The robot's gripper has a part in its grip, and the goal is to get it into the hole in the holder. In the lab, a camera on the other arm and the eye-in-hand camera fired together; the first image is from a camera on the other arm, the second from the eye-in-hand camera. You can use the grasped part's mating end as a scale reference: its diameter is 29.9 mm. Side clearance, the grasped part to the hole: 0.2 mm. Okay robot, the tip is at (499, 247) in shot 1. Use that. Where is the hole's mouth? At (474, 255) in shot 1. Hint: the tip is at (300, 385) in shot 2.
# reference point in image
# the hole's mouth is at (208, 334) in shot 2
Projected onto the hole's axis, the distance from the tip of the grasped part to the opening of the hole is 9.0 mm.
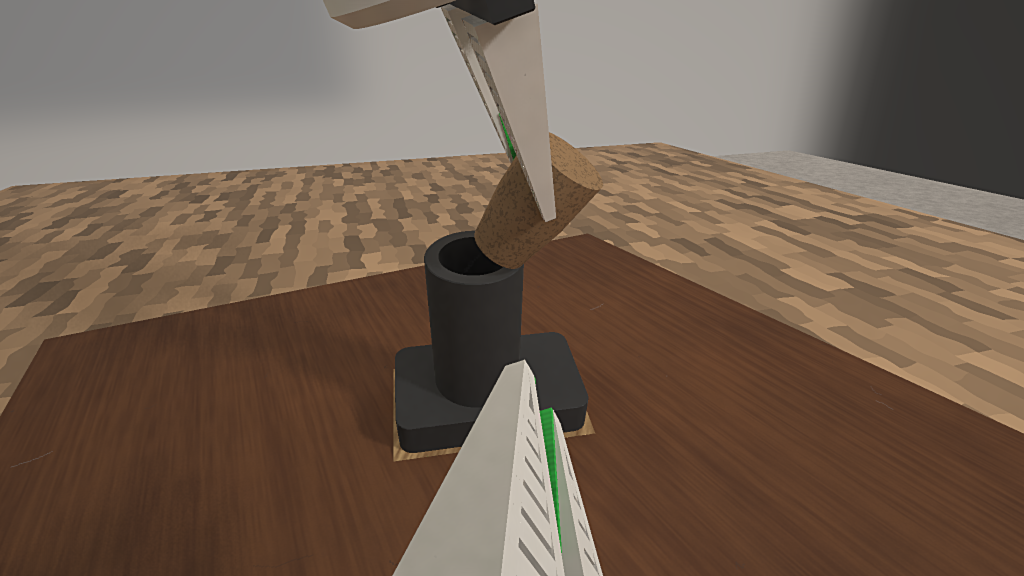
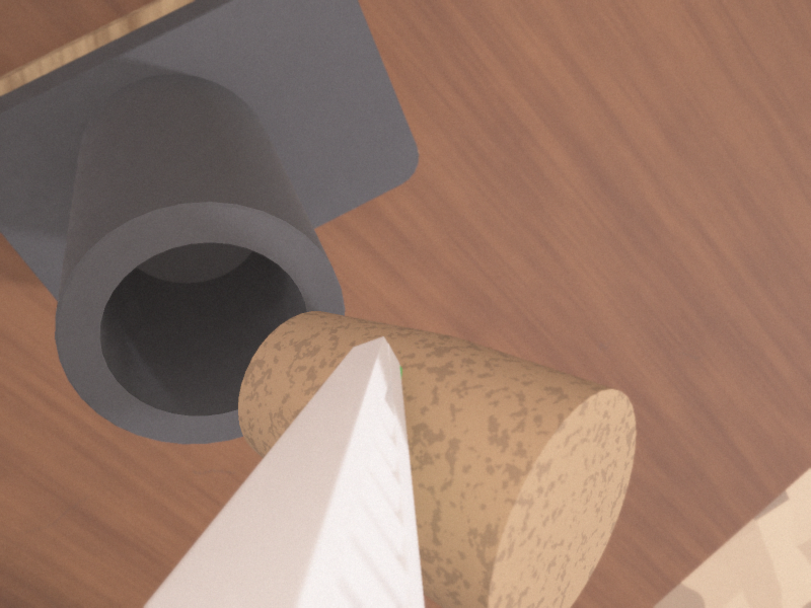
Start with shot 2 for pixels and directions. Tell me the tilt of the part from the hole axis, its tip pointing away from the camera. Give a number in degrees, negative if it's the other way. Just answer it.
+1

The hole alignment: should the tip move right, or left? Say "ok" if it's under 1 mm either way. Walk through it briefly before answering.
Tip at (300, 385), hole at (208, 334)
Gap along the axis ≈ 9.0 mm
Pushed straight in, it lands at (290, 352)
Its miss has a component of 75.0 px right
Scale that way ≈ 6.64 px/mm
Offset = 75.0 / 6.64 = 11.3 mm
Answer: Left

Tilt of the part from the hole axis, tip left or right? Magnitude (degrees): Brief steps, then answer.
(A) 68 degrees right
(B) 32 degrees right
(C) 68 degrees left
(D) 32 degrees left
Tip at (300, 385)
30 mm back along its center line: (461, 466)
If it were straight, that would be at (347, 531)
The difference has a component of 130.8 px right
At about 8.19 px/mm, that's 130.8 / 8.19 = 16.0 mm
Its back end leans asin(16.0 / 30) = 32° that way, so its tip points left
Answer: D

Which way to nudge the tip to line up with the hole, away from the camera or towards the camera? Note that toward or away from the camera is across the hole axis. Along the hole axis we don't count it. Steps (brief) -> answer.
Shot 2: tip at (300, 385), hole at (208, 334)
Shot 1: tip at (499, 247), hole at (474, 255)
Let g be the gap along the axis, d the offset away from shot 2's camera, and s the offset to the right in shot 2
s ≈ 11.3 mm
In shot 2 it looks 9.7 mm out along the axis: 0.53 g + 0.85 d - 0.08 s = 9.7
In shot 1 it looks 2.9 mm out along the axis: 0.84 g - 0.53 d - 0.09 s = 2.9
Solving: g = 9.0 mm, d = 6.9 mm
Answer: Towards
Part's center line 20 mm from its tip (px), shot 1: (527, 211)
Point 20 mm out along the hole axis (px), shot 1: (473, 212)
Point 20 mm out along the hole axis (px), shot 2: (221, 414)
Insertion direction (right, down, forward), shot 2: [-0.30, -0.49, 0.82]
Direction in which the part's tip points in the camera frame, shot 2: [-0.76, -0.28, 0.59]
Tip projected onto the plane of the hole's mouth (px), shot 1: (498, 266)

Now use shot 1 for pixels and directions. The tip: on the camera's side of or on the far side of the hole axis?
Camera's side

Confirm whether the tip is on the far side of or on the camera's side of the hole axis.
Camera's side
